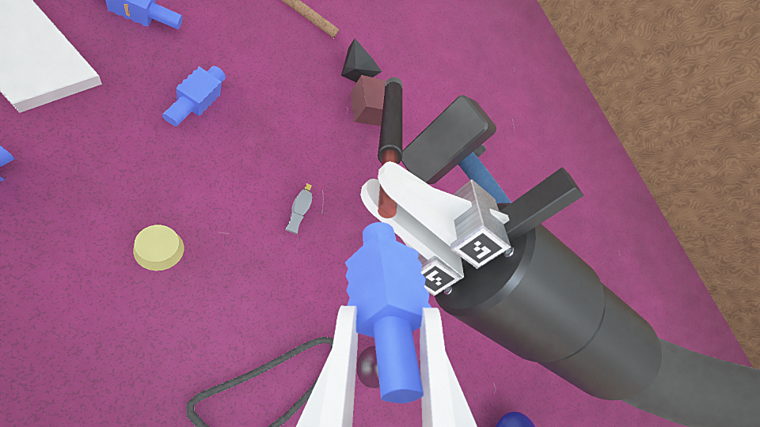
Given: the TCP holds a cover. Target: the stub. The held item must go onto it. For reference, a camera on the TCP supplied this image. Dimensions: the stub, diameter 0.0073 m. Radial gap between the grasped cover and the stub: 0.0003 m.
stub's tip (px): (387,211)
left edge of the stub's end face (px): (377,210)
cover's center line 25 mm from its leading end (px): (387,292)
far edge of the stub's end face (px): (386,218)
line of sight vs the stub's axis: 38.7°
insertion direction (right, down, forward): [0.05, -0.63, 0.78]
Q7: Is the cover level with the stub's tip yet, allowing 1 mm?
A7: no
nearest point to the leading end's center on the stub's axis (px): (386,232)
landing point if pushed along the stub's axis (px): (380,211)
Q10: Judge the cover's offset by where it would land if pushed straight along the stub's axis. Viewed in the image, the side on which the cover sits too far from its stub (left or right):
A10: Left
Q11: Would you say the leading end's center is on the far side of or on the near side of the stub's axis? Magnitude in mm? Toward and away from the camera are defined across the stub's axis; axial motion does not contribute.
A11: 0 mm
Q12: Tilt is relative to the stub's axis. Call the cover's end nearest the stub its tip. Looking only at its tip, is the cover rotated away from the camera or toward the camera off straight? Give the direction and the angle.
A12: Toward the camera, 4.6°
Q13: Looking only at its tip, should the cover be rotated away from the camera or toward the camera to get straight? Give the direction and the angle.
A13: Away from the camera, 4.6°
